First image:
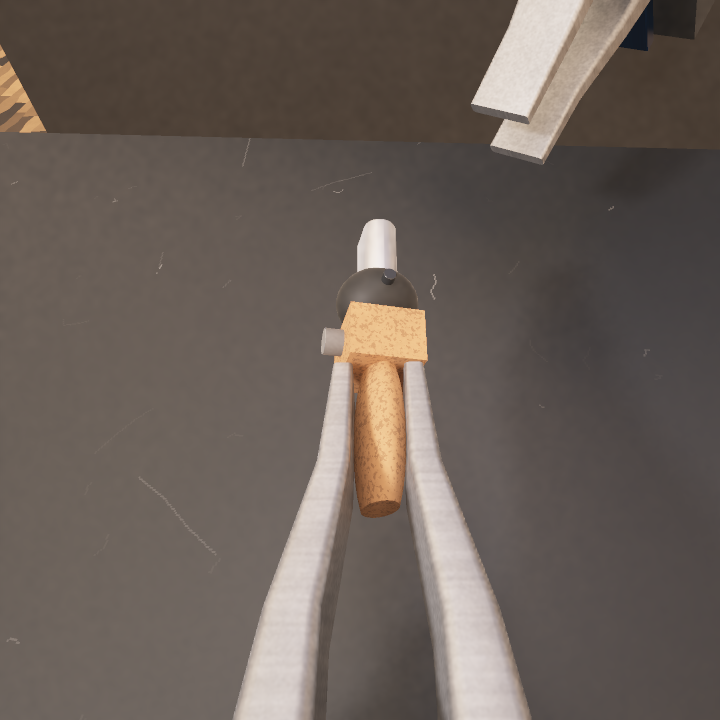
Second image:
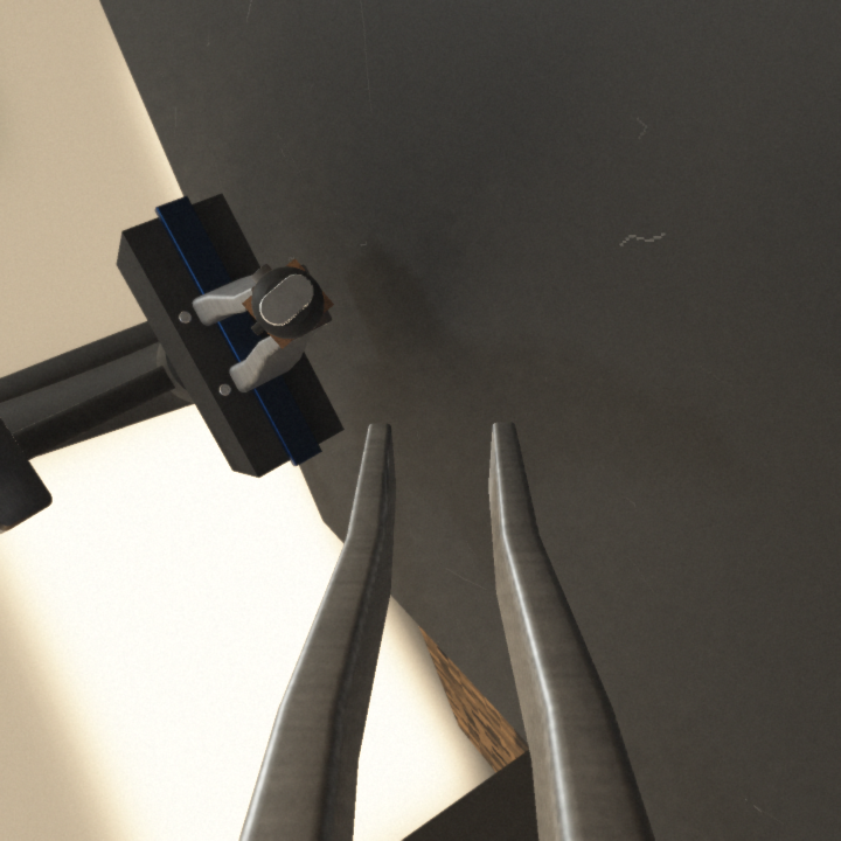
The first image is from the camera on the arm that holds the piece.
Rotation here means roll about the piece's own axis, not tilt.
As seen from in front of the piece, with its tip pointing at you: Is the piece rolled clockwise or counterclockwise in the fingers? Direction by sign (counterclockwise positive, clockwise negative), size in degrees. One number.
14
